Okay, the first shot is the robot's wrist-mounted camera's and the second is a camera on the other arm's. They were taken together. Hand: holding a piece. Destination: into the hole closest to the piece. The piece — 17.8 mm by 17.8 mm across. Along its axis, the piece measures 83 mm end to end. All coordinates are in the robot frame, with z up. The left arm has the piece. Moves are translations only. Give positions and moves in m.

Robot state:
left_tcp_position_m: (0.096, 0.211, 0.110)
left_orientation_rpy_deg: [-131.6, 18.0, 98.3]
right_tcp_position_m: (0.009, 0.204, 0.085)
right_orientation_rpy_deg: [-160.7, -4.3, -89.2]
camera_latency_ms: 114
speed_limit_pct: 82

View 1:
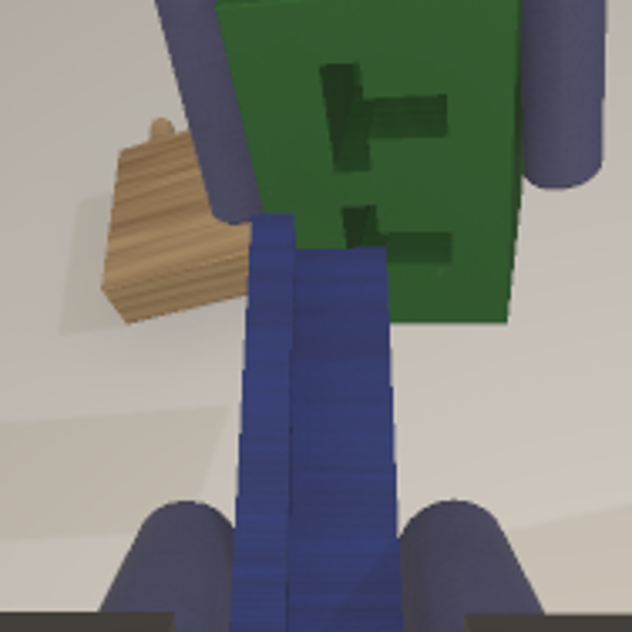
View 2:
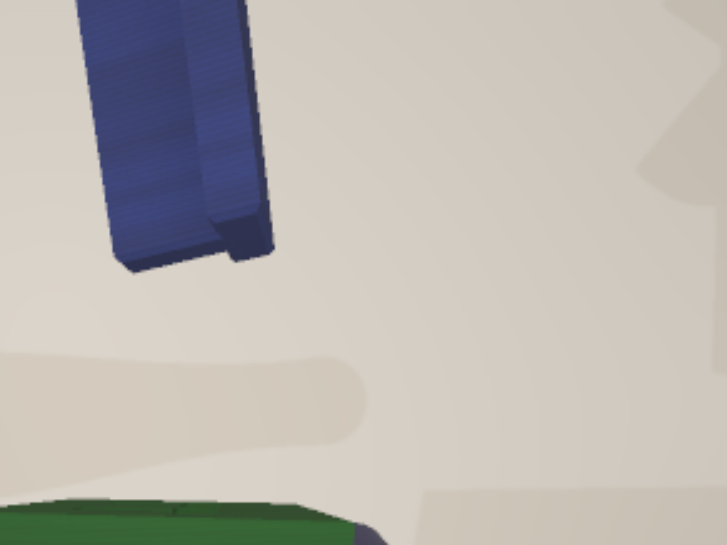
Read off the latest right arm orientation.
[-160.7, -4.3, -89.2]
